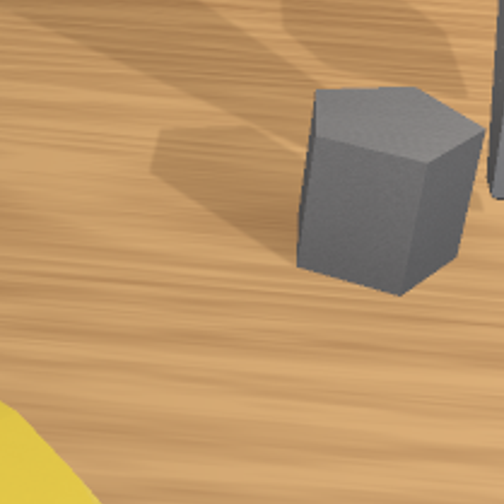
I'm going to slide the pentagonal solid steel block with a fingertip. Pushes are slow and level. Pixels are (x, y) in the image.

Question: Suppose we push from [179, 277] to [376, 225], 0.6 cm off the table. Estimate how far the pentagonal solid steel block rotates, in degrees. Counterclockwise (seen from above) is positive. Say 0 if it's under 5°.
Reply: 0
